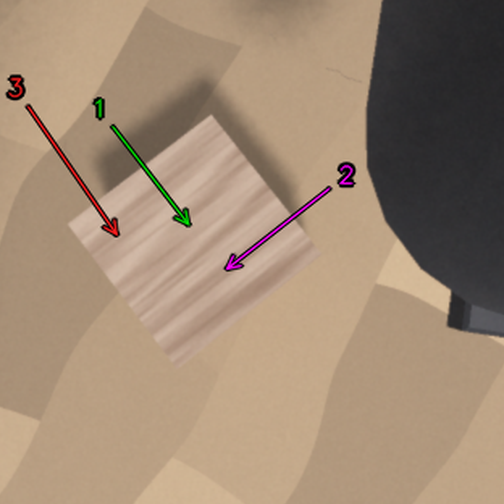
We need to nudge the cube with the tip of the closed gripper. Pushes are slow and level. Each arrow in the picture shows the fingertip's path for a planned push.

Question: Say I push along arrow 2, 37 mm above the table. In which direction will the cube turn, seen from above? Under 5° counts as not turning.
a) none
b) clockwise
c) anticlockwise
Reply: b
